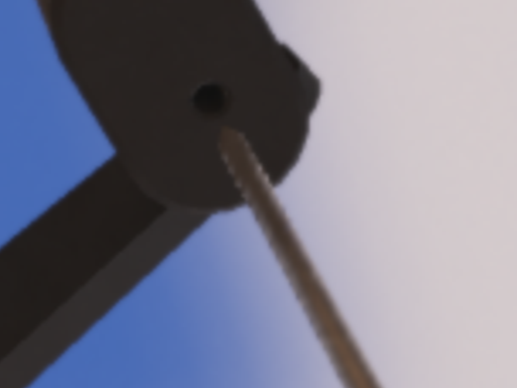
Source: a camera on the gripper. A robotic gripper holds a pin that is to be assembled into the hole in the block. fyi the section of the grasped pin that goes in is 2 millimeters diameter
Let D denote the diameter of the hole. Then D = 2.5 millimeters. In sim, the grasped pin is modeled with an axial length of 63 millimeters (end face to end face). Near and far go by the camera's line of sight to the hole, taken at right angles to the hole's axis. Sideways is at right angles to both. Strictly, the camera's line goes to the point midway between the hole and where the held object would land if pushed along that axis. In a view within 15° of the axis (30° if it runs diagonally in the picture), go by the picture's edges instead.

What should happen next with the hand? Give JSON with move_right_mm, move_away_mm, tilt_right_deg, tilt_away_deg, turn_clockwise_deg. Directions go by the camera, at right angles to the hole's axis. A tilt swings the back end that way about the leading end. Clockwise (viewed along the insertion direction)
{"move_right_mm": 0.1, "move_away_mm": 0.0, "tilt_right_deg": 0, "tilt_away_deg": 0, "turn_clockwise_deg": 0}
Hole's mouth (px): (210, 100)
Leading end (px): (223, 128)
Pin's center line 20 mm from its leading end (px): (288, 248)
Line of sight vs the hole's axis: 25 degrees
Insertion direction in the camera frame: [0.00, -0.43, 0.90]
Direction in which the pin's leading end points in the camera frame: [0.00, -0.43, 0.90]
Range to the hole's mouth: 16.6 cm
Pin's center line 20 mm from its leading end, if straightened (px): (288, 248)
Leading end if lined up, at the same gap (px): (225, 127)
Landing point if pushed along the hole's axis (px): (209, 100)
